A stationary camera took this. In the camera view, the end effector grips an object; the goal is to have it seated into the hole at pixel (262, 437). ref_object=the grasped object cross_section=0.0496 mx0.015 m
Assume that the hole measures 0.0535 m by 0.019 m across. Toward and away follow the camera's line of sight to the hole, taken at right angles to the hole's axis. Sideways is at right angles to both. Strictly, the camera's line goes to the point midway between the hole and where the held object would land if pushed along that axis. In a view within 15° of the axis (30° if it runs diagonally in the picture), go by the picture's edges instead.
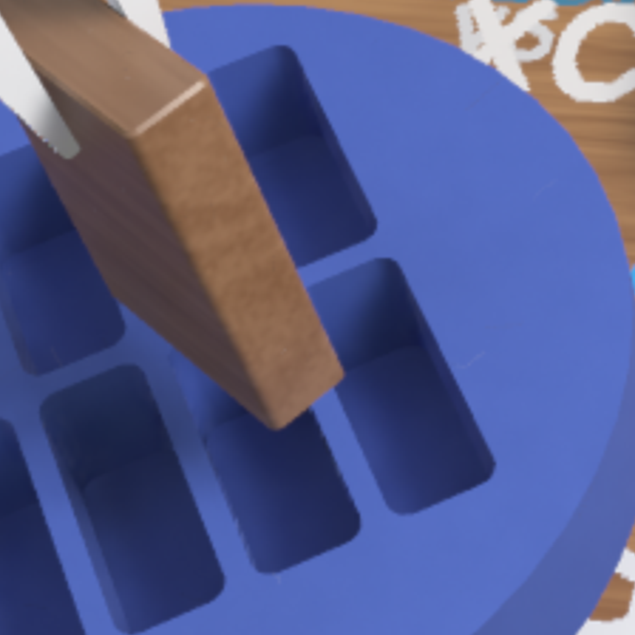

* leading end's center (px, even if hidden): [225, 334]
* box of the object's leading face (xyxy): [113, 244, 344, 431]
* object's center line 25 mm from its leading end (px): [174, 231]
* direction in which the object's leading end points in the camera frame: [0.21, 0.68, 0.70]
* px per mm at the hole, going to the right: 6.1
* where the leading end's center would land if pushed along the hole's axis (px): [252, 398]
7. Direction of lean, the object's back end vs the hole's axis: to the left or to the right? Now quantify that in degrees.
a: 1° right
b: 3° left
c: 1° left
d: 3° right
b
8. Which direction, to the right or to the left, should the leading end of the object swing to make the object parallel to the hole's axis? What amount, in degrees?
3° left
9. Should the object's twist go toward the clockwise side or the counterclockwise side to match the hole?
clockwise
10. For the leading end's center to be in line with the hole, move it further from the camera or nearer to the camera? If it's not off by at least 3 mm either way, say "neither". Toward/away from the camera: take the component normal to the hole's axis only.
nearer
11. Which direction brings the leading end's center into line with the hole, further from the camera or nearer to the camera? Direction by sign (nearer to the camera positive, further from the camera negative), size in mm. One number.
8.4
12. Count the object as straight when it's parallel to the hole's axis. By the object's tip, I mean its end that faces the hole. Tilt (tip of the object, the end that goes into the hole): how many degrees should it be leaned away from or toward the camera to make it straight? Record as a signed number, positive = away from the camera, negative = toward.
6°
